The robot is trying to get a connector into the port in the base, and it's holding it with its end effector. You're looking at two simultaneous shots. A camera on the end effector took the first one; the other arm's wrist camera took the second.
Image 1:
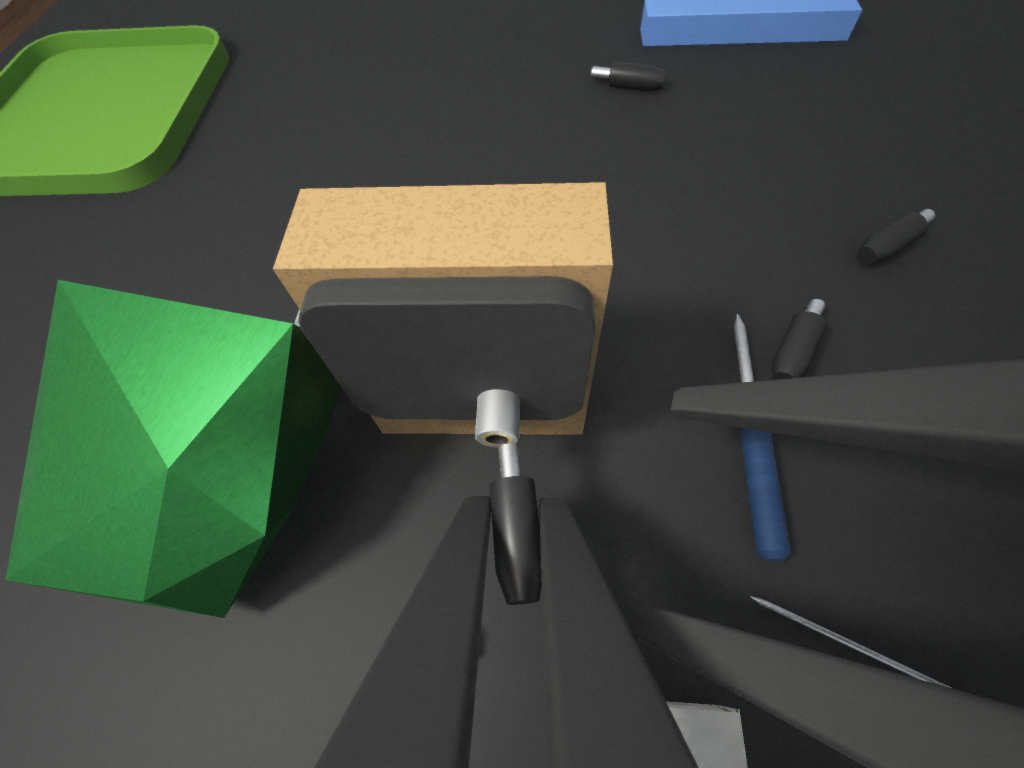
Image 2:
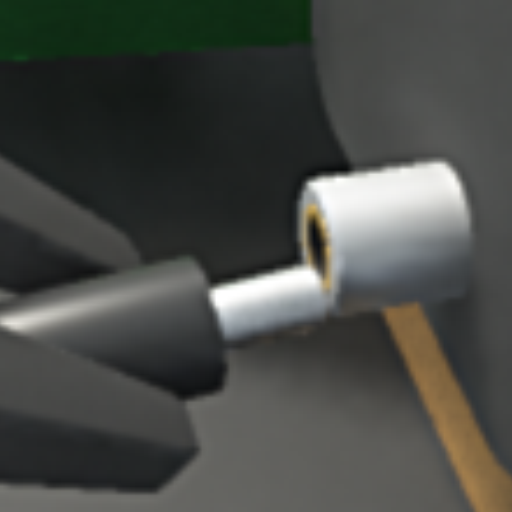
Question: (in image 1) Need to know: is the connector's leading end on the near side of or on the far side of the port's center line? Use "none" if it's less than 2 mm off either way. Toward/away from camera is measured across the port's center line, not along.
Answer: far side

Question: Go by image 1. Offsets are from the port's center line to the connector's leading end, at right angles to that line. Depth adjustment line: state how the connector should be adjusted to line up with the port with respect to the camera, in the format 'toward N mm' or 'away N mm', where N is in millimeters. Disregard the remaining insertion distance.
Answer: toward 2.4 mm

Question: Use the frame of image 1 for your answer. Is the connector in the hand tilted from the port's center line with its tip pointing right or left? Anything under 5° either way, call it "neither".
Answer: left

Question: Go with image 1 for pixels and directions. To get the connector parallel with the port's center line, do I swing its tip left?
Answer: no
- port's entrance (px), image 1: [497, 439]
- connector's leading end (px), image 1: [508, 444]
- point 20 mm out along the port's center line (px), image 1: [493, 514]
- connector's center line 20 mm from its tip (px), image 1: [515, 518]
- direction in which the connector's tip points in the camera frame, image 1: [-0.09, -0.86, 0.49]
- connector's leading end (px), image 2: [321, 295]
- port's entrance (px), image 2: [317, 249]
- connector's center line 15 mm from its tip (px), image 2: [157, 336]
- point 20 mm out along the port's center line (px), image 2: [90, 284]
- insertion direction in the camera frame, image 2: [0.97, -0.14, 0.21]
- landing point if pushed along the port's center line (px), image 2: [325, 294]
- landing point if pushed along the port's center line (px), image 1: [508, 443]
